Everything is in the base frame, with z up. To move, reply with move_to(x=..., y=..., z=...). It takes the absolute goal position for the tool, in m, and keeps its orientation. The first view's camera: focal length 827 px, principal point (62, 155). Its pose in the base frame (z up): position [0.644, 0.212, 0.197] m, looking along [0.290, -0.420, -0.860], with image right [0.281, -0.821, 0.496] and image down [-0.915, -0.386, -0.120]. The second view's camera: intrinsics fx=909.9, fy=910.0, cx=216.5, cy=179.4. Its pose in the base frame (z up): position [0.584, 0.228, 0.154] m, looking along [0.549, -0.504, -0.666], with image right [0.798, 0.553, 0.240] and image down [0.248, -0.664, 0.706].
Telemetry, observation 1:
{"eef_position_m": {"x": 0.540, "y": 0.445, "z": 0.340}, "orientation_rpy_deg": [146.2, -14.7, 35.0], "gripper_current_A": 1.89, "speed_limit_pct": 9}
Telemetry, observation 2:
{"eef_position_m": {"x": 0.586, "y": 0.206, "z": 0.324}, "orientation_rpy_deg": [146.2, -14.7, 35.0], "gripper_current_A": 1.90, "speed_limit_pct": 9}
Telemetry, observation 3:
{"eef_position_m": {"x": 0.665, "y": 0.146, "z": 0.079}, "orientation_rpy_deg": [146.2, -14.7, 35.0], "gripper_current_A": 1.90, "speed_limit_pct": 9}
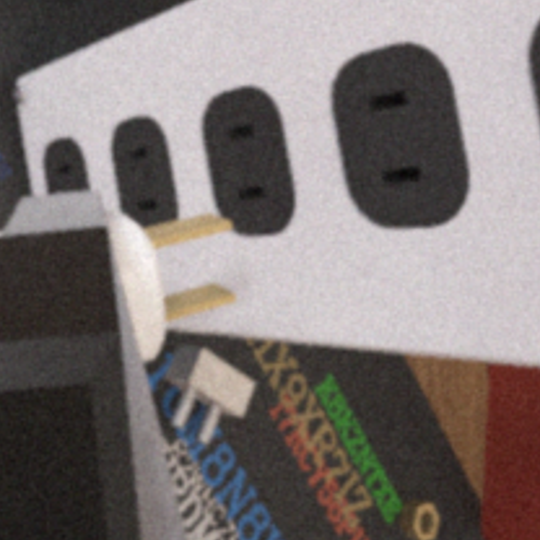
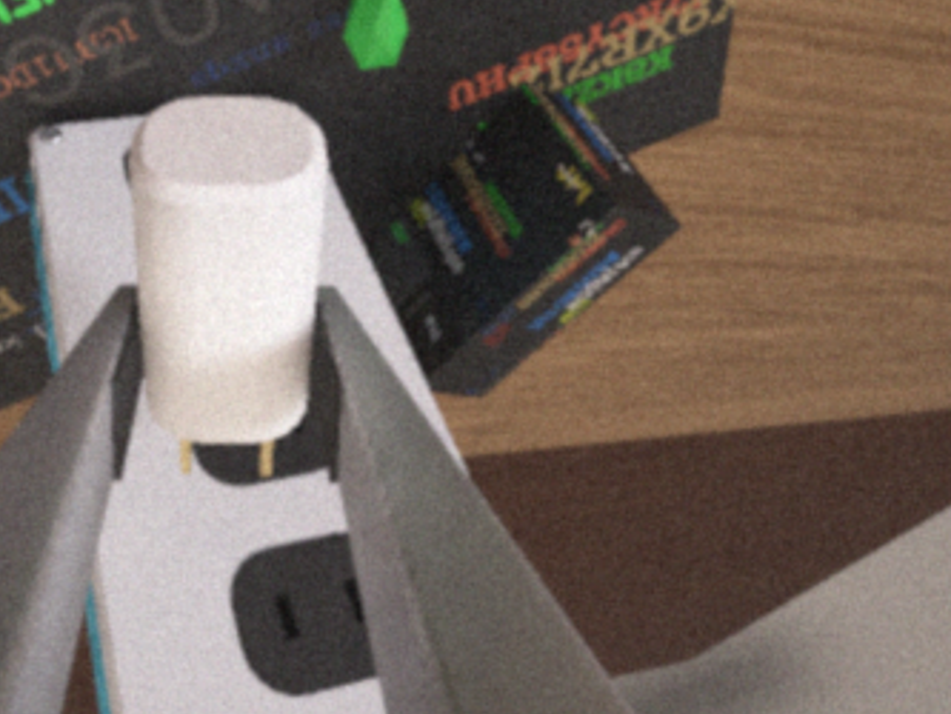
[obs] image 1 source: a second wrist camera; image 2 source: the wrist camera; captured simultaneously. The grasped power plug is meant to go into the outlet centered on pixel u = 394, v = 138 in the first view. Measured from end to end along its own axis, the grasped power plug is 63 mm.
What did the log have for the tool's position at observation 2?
{"x": 0.586, "y": 0.206, "z": 0.324}
